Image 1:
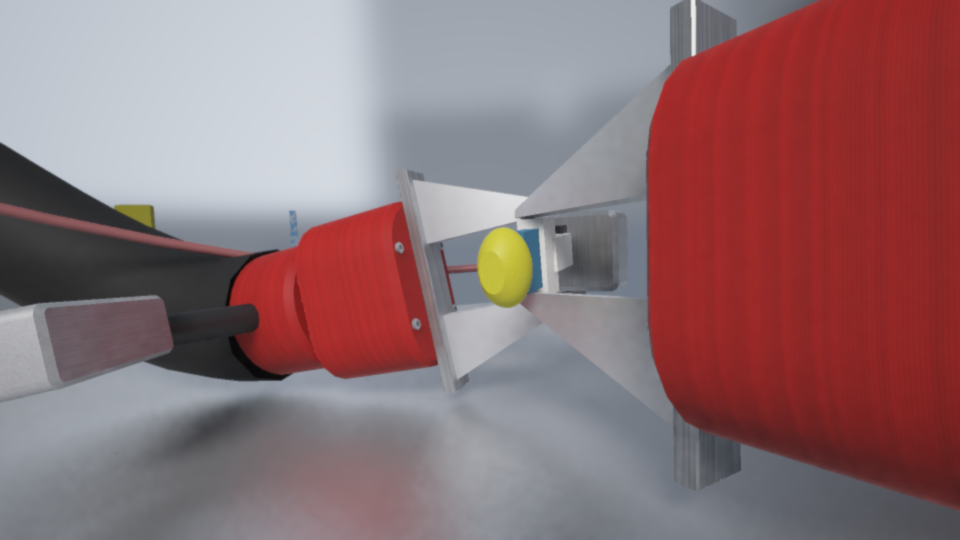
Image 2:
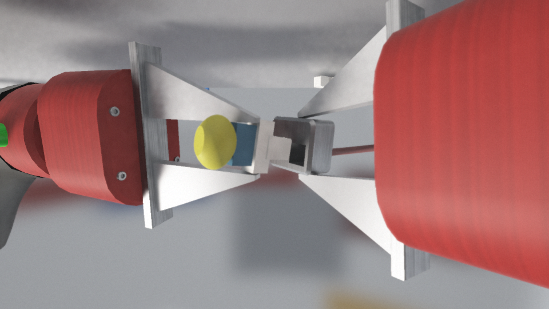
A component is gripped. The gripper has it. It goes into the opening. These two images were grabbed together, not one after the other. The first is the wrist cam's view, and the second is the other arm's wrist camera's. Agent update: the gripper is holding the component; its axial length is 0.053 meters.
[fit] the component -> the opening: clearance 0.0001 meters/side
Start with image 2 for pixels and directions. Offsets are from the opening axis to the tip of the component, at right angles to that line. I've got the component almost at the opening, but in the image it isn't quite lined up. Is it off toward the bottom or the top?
top
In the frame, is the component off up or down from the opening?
up
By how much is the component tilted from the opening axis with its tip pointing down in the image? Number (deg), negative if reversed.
4.6
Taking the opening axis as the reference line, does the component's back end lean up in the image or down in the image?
up
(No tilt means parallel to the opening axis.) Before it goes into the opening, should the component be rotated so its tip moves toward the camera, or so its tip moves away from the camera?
It should be rotated so its tip moves toward the camera.
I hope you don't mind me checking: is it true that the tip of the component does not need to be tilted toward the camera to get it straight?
No
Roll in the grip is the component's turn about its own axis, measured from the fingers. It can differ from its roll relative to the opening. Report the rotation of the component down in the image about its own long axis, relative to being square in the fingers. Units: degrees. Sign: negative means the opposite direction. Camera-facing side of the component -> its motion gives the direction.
0.4
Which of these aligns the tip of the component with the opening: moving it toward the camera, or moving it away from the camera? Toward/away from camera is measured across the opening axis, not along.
toward
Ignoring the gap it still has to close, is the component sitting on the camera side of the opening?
No
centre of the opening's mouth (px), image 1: [552, 240]
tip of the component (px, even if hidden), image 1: [559, 248]
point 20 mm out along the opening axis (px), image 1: [533, 242]
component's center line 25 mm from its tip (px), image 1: [532, 258]
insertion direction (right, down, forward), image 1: [0.49, -0.08, 0.87]
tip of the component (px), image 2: [284, 148]
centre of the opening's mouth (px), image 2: [297, 154]
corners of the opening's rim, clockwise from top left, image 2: [290, 142], [305, 145], [303, 166], [288, 162]
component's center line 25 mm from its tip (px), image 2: [250, 145]
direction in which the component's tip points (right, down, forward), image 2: [0.72, 0.04, 0.70]
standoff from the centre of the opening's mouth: 6 mm
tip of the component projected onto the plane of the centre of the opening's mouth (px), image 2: [291, 147]
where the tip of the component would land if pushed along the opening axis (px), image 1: [564, 248]
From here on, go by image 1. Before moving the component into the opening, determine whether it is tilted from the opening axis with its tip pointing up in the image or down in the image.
up
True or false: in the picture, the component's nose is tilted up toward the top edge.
True
